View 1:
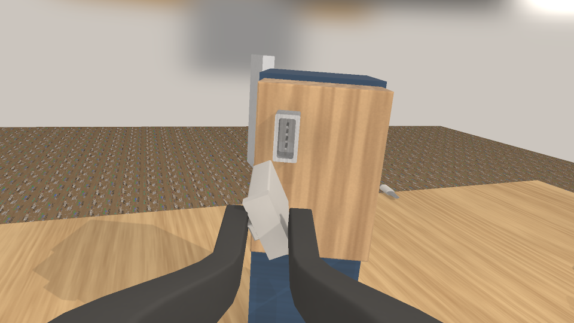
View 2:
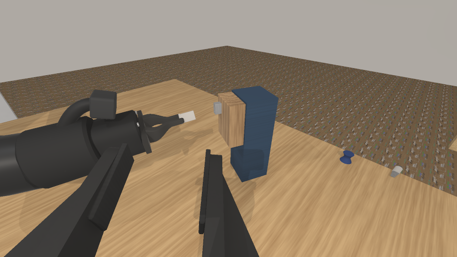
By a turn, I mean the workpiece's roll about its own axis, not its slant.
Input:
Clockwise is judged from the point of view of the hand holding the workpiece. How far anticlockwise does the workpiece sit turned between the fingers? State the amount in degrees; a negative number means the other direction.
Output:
25
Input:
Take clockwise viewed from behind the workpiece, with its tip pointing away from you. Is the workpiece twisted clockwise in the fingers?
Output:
no
